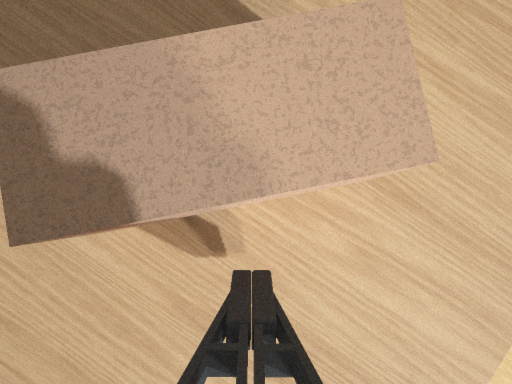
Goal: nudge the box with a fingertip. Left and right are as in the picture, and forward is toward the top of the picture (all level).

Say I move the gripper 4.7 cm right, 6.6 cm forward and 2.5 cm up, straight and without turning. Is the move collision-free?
No.
